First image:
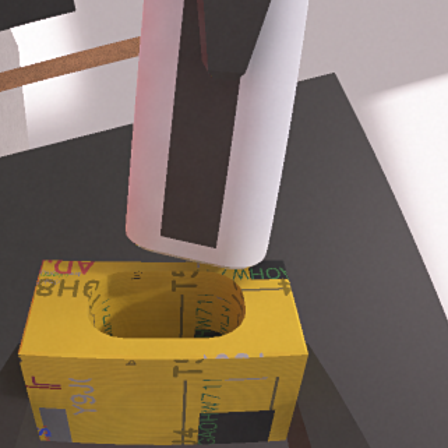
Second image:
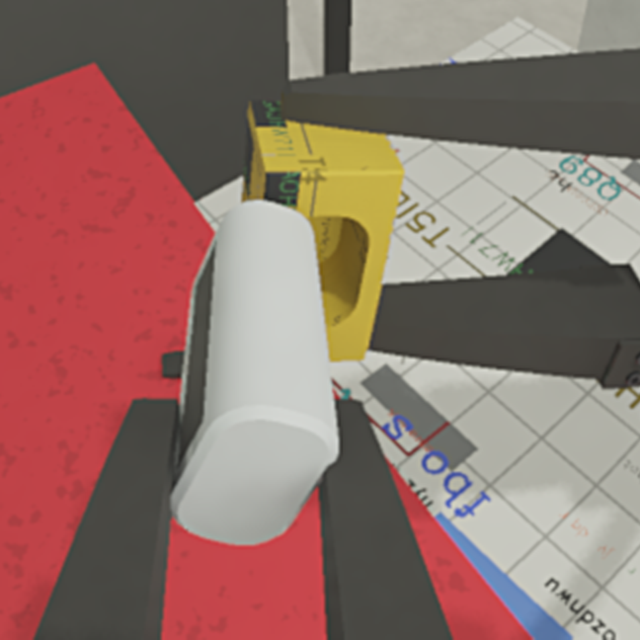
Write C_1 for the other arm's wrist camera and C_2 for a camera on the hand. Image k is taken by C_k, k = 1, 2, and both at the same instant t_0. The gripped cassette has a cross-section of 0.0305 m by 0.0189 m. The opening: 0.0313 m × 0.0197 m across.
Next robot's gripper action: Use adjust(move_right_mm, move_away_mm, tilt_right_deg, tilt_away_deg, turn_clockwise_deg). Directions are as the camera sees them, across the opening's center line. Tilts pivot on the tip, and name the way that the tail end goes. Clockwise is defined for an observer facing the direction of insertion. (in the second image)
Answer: adjust(12.9, 10.5, 5, 7, -17)
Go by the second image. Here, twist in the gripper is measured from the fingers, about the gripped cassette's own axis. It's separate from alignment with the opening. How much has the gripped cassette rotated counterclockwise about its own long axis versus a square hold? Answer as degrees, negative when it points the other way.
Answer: -21.1
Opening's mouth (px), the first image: [166, 302]
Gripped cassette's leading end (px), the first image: [196, 241]
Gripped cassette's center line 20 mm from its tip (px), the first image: [207, 156]
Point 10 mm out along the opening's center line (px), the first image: [166, 264]
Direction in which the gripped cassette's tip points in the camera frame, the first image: [-0.09, 0.95, 0.31]
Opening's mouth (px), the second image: [318, 275]
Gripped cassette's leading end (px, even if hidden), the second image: [251, 264]
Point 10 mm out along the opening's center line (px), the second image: [327, 306]
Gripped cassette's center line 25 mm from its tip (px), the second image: [251, 341]
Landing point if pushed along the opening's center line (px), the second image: [249, 252]
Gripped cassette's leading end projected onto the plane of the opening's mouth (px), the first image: [195, 255]
